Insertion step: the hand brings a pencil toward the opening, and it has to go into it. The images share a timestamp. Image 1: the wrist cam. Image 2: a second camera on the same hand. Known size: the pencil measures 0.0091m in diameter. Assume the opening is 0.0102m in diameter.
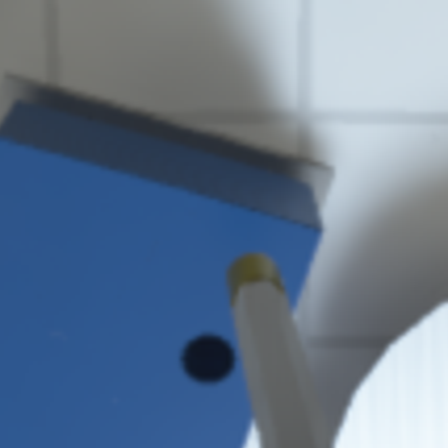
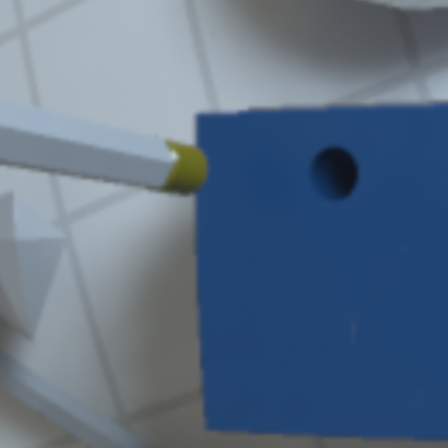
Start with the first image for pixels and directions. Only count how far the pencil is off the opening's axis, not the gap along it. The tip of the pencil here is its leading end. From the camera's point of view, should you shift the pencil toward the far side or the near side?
The far side
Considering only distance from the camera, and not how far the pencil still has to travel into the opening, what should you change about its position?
Move it farther from the camera
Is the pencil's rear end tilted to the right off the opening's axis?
Yes
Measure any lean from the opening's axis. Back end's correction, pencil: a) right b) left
b
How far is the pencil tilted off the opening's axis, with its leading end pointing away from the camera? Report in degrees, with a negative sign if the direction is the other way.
-2
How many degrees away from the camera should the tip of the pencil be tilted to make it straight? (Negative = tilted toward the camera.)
2°
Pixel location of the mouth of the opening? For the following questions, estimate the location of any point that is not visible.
x=208, y=359
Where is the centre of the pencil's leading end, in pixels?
x=252, y=275
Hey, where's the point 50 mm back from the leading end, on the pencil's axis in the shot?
x=285, y=405
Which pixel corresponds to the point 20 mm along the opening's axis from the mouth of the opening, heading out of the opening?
x=208, y=403
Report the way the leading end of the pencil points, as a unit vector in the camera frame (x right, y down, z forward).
[-0.08, -0.53, 0.84]
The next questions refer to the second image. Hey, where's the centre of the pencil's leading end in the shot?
x=188, y=170
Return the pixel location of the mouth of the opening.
x=333, y=173
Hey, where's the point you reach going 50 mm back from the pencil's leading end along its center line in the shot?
x=25, y=137
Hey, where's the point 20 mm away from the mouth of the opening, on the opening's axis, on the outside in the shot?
x=290, y=170
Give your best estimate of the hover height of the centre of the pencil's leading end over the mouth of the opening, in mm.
15.0 mm
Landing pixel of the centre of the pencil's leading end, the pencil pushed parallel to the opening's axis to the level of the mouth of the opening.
x=226, y=173
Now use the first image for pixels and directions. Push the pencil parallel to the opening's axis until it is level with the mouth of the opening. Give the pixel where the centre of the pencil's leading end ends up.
x=249, y=248
